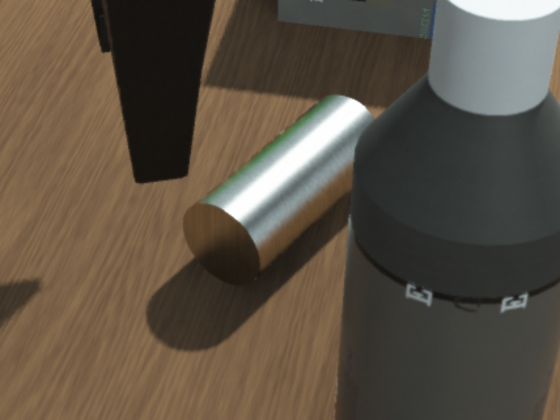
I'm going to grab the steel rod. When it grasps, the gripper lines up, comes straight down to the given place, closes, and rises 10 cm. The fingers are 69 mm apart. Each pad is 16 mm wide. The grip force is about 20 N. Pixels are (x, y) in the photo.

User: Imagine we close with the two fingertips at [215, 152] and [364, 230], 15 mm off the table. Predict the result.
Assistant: It's held firmly, and lifts cleanly.
